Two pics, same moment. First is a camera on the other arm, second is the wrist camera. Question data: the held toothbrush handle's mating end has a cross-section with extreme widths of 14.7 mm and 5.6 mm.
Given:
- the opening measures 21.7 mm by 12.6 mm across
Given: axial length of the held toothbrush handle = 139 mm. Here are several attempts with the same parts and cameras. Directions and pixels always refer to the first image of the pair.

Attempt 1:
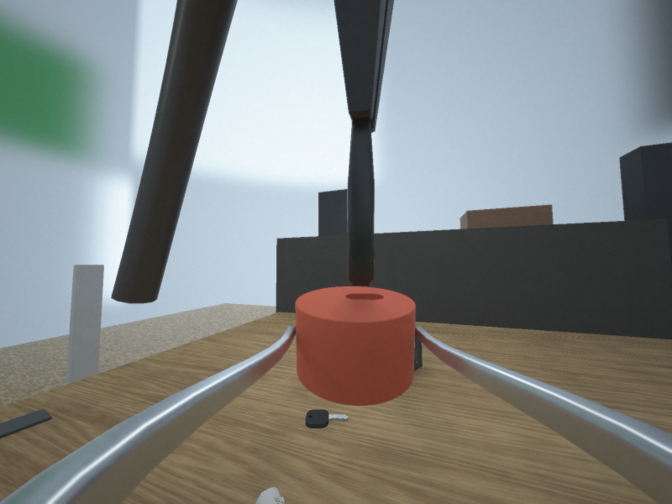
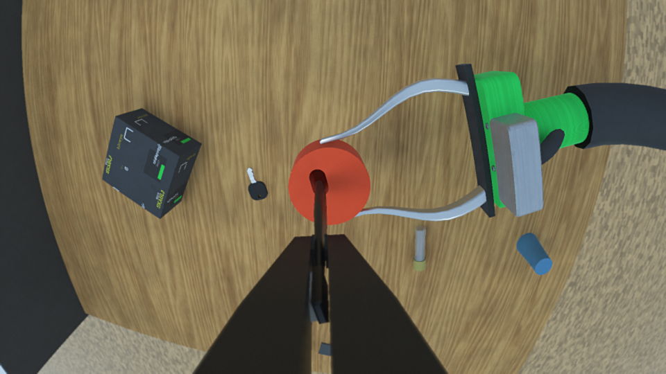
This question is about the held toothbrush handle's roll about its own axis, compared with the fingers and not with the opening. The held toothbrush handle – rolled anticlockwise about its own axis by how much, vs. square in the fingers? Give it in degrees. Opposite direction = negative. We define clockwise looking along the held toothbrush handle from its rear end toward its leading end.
12
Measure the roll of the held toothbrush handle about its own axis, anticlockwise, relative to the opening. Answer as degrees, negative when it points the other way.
0
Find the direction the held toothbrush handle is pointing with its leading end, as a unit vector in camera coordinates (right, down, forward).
[0.01, 1.00, 0.08]
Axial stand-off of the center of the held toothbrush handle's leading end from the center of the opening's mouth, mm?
6.6 mm

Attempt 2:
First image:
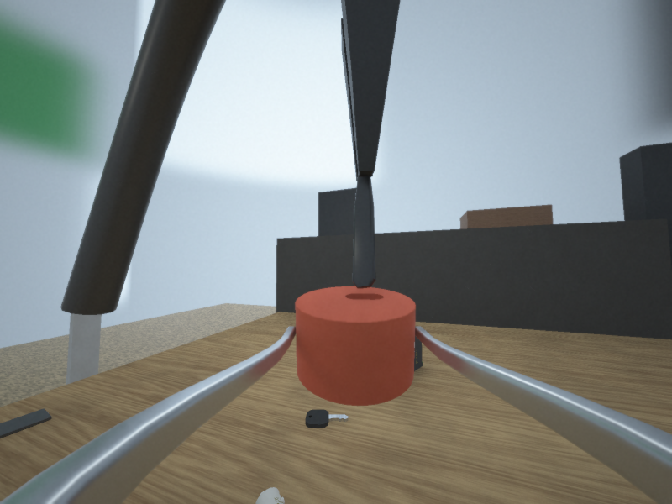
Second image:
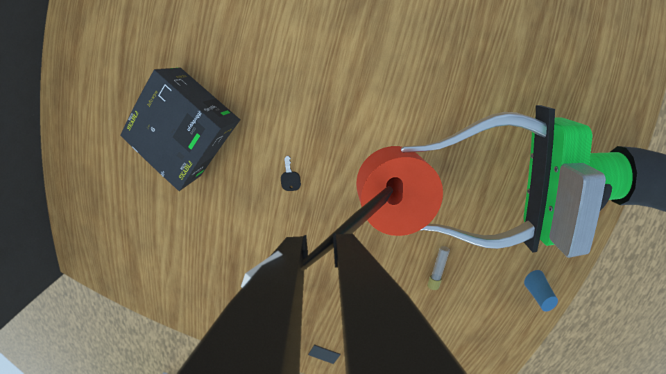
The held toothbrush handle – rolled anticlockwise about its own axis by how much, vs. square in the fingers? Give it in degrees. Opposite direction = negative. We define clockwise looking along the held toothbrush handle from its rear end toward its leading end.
-29
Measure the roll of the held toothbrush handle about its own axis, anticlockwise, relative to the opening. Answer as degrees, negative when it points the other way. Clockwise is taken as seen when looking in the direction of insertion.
-29
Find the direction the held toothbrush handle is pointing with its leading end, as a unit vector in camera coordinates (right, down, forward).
[-0.05, 0.90, -0.44]
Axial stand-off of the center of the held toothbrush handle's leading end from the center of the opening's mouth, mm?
3.9 mm
